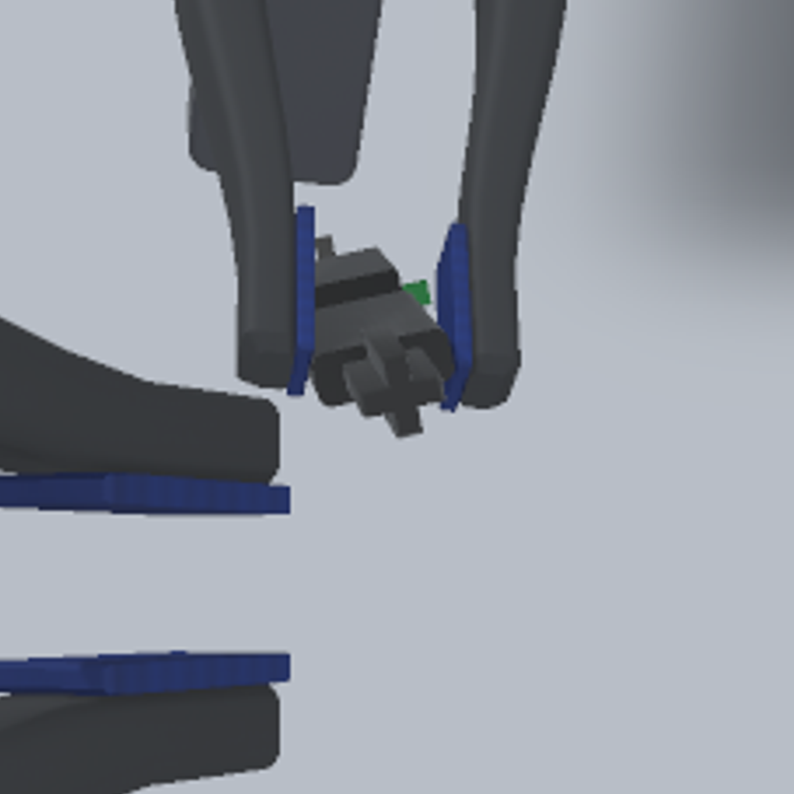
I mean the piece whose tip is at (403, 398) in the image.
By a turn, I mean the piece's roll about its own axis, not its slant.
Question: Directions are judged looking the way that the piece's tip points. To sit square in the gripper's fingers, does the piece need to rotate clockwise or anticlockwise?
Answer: anticlockwise

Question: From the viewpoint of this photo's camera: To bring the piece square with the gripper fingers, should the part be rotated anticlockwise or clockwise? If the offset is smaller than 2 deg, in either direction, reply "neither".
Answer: clockwise

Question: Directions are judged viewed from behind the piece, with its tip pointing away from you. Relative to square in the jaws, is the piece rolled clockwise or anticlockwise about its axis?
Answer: clockwise

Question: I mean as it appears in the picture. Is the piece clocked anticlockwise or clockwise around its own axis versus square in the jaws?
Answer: anticlockwise
